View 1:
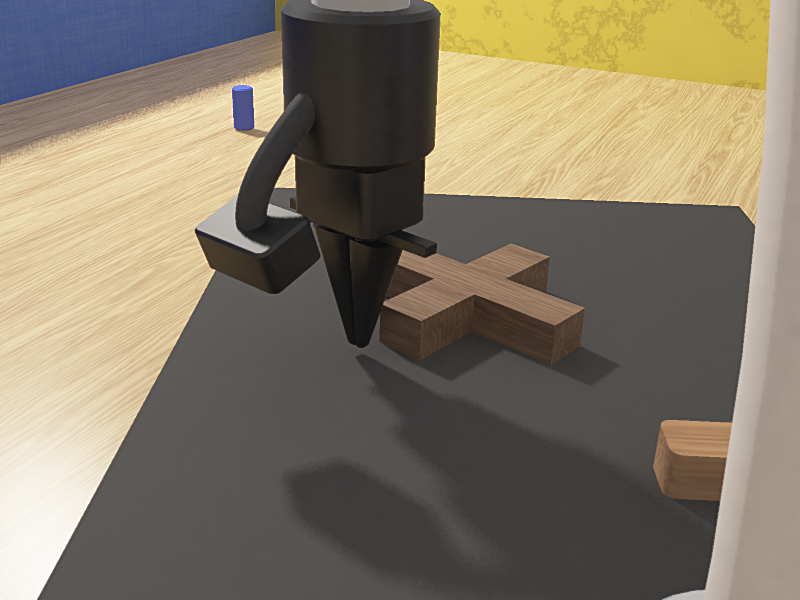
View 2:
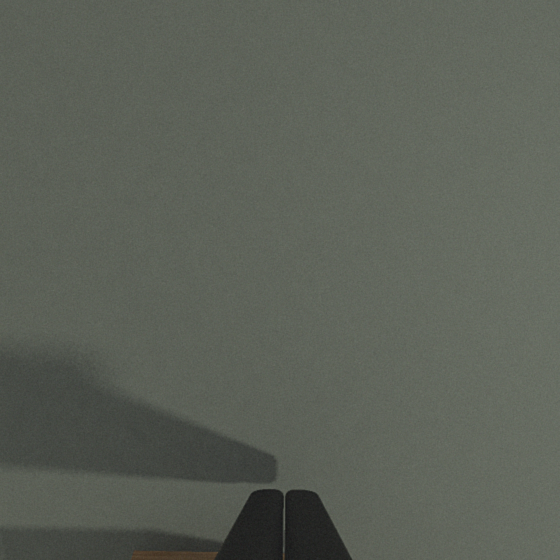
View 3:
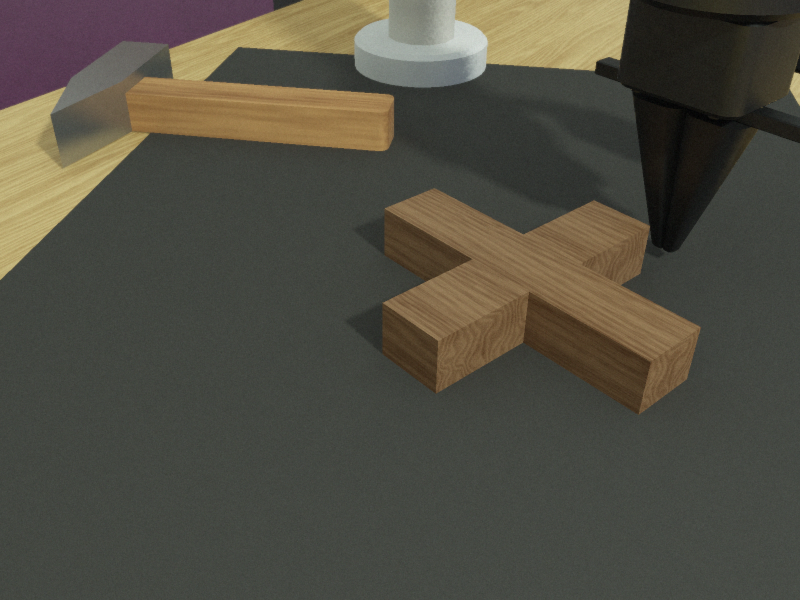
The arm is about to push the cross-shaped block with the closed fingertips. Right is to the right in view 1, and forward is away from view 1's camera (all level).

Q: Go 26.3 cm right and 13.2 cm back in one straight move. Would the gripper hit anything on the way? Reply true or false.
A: true
